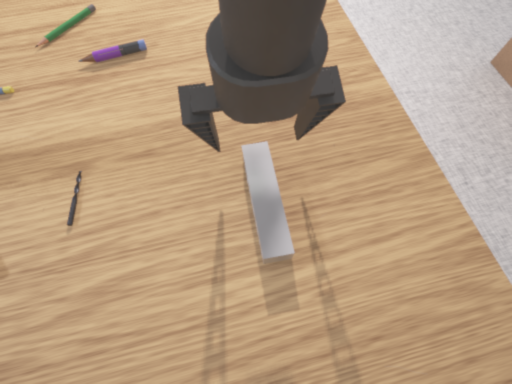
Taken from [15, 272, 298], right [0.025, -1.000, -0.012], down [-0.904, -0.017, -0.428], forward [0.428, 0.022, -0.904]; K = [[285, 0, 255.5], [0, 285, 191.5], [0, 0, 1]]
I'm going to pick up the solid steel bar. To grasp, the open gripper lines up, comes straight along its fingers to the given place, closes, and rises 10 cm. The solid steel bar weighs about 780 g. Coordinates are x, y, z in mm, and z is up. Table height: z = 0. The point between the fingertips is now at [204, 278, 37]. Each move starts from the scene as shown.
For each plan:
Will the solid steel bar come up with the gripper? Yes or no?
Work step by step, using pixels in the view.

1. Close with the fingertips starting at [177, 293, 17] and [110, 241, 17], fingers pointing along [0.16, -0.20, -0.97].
Open fingertips: [243, 168] and [291, 225]
Their height above the table: 17 mm
Way in: a finger hits the solid steel bar at [285, 230].
Answer: No

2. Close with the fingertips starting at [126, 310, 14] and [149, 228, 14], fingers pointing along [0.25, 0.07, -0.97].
Open fingertips: [225, 211] and [301, 193]
Their height above the table: 14 mm
Way in: clear.
The fingers overlap it by 14 mm from their tips.
Width at the pads: 31 mm
Once gripped, the pads press on it head-on.
Weight: about 780 g
Center of mass: [265, 199]
The pads can hold that.
Answer: Yes

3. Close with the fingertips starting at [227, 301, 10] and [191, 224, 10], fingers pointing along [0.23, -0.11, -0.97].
Open fingertips: [239, 136] and [303, 162]
Their height above the table: 10 mm
Way in: clear.
The fingers overlap it by 18 mm from their tips.
They meet a corner or a slope.
That's too steep for friction to hold.
Answer: No

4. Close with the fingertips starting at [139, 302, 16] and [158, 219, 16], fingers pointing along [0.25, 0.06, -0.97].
Open fingertips: [234, 199] and [310, 185]
Their height above the table: 16 mm
Way in: clear.
The fingers overlap it by 11 mm from their tips.
Width at the pads: 30 mm
Once gripped, the pads press on it head-on.
Weight: about 780 g
Center of mass: [265, 199]
The pads can hold that.
Answer: Yes

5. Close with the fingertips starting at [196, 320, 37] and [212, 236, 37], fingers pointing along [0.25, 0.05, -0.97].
Open fingertips: [219, 144] and [294, 133]
Their height above the table: 37 mm
Way in: clear.
Between the pads: nothing. They close 10 mm short of it.
Answer: No

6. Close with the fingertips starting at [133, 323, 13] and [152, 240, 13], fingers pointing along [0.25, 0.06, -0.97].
Open fingertips: [215, 205] and [291, 190]
Their height above the table: 13 mm
Way in: clear.
The fingers overlap it by 14 mm from their tips.
Width at the pads: 30 mm
Once gripped, the pads press on it head-on.
Weight: about 780 g
Center of mass: [265, 199]
The pads can hold that.
Answer: Yes

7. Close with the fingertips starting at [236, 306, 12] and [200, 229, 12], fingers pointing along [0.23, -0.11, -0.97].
Open fingertips: [235, 130] and [298, 155]
Their height above the table: 12 mm
Way in: clear.
The fingers overlap it by 16 mm from their tips.
They meet a corner or a slope.
That's too steep for friction to hold.
Answer: No

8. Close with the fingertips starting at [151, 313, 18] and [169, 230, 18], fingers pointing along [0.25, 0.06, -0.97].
Open fingertips: [224, 189] and [299, 175]
Their height above the table: 18 mm
Way in: clear.
The fingers overlap it by 9 mm from their tips.
Width at the pads: 30 mm
Once gripped, the pads press on it head-on.
Weight: about 780 g
Center of mass: [265, 199]
The pads can hold that.
Answer: Yes
